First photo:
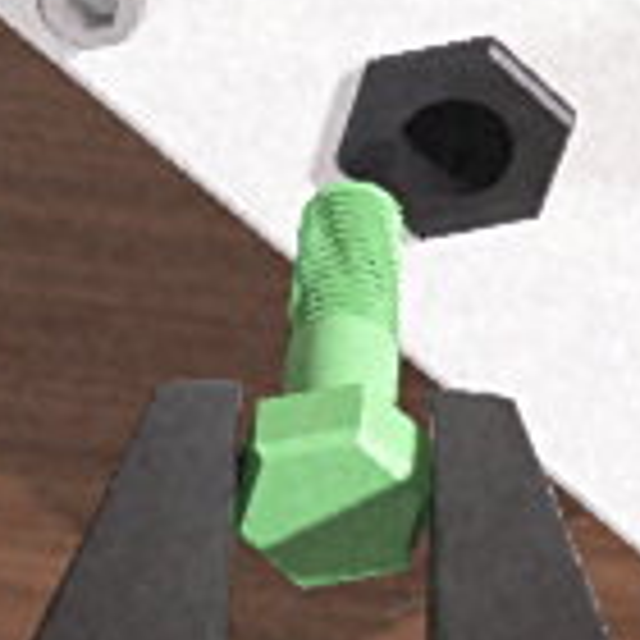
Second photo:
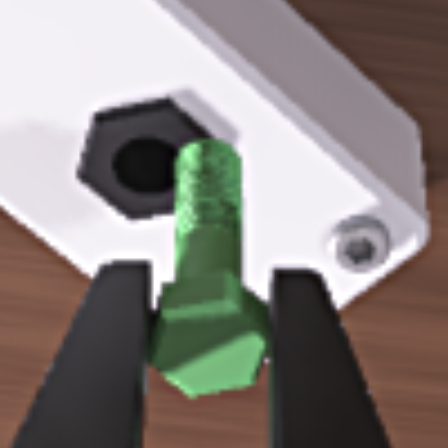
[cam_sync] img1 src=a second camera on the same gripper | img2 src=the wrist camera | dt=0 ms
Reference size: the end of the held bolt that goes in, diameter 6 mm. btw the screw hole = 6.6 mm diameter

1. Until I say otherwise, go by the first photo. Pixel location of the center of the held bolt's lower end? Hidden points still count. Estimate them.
(351, 223)

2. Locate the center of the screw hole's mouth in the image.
(455, 148)

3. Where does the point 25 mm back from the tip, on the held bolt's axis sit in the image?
(332, 502)

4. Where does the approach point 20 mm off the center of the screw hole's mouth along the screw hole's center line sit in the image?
(457, 363)

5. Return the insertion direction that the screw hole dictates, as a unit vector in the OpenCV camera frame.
[-0.04, -0.62, 0.79]

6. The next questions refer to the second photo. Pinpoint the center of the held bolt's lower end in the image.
(210, 163)

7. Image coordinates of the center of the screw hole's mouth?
(148, 166)

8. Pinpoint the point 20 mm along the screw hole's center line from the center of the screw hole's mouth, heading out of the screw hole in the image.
(137, 301)

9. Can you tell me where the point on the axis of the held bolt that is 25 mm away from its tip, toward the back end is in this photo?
(209, 344)

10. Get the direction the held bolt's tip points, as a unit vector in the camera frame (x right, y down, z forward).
[-0.05, -0.63, 0.77]

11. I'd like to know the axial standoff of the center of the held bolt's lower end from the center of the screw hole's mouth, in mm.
3.4 mm

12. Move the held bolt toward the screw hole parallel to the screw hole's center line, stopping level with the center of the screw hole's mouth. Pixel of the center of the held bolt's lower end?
(211, 142)

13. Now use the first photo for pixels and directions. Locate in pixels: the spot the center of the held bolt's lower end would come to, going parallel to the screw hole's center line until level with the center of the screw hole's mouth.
(352, 188)

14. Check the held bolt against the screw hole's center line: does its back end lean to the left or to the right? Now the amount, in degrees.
Left, 1°

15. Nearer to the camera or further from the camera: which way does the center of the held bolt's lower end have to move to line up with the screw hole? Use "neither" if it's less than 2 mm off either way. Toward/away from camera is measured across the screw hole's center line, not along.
Nearer

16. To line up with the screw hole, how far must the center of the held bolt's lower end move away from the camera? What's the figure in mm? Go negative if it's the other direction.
-2.8

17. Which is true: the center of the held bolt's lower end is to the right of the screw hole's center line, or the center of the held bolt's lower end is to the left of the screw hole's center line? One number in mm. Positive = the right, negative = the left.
-5.8

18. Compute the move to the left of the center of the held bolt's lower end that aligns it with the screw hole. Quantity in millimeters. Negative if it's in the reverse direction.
-5.8
